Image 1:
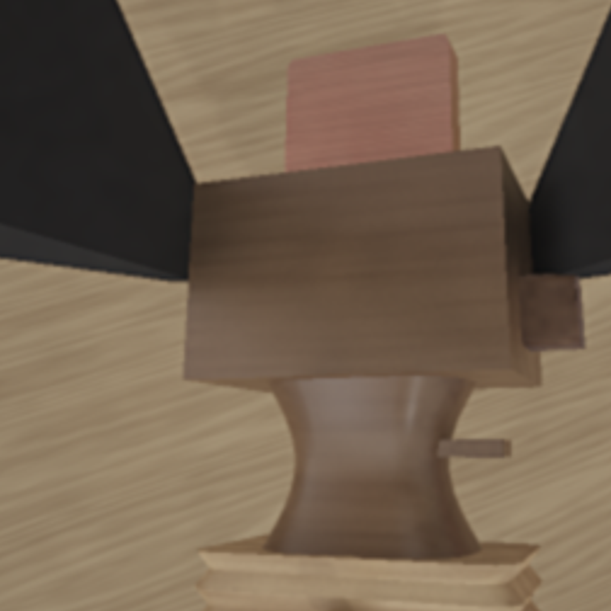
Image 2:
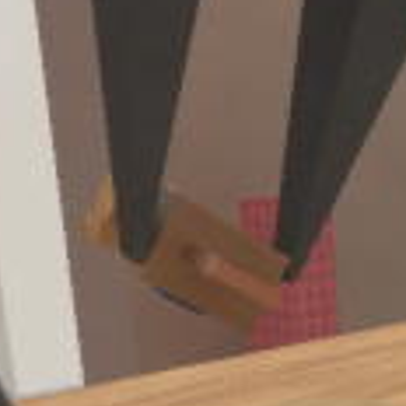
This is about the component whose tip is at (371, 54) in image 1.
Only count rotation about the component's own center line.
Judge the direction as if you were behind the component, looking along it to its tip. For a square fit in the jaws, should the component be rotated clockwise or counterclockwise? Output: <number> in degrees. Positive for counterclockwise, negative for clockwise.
-19
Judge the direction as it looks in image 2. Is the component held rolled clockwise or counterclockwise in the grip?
clockwise
